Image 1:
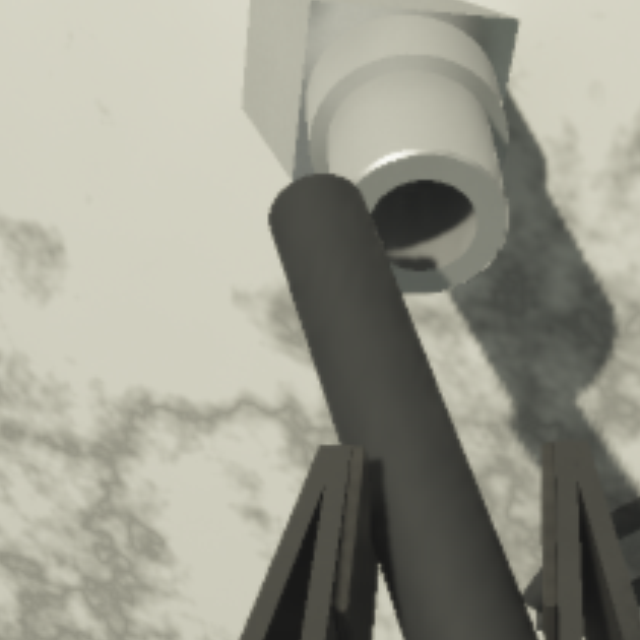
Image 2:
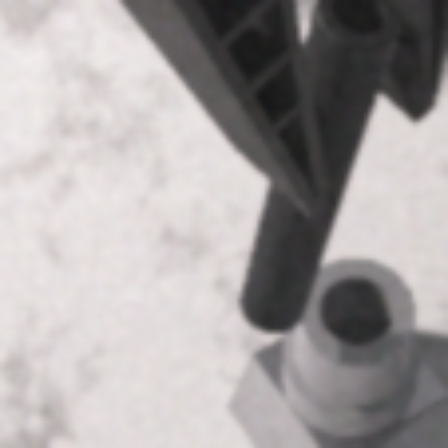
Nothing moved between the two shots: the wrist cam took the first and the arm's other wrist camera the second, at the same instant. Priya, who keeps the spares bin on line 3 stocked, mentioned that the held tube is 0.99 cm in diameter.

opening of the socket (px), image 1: [422, 226]
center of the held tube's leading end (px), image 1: [317, 214]
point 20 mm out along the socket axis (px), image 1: [441, 342]
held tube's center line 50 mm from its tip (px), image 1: [448, 578]
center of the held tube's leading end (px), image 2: [272, 305]
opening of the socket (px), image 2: [356, 310]
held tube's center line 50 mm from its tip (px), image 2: [331, 105]
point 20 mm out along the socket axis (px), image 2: [362, 251]
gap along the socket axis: 6.7 mm
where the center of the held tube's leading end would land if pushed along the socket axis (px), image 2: [272, 323]
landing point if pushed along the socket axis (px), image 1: [314, 177]
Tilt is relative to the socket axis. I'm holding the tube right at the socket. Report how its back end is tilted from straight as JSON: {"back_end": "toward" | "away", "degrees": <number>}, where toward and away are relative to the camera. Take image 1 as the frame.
{"back_end": "away", "degrees": 3}
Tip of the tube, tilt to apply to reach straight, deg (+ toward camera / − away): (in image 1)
-3°
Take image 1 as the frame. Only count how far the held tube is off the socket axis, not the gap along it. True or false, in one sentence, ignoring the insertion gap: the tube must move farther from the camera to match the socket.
True, it must move farther from the camera.
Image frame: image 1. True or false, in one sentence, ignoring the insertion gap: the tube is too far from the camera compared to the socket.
False, it is not too far from the camera.
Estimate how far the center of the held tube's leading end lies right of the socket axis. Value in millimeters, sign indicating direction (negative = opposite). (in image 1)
-10.6
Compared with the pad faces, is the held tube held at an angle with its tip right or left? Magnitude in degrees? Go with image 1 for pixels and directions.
left, 17°
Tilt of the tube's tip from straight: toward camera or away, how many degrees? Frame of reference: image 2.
Toward, 5°
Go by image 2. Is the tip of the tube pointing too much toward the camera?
Yes
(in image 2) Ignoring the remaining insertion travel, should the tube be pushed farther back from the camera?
Yes.
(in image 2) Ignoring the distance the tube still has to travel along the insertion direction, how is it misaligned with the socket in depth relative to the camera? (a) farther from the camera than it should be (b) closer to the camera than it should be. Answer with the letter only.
b
